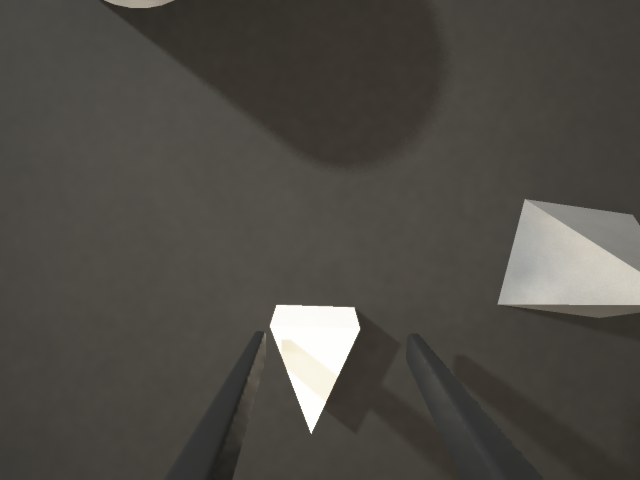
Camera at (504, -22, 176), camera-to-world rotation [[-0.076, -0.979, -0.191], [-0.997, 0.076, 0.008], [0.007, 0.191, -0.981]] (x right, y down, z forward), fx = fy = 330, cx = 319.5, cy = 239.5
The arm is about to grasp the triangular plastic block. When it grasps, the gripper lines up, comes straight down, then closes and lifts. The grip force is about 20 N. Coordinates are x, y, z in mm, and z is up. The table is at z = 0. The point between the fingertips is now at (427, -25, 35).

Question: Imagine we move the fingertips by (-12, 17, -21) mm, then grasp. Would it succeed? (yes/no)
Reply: yes
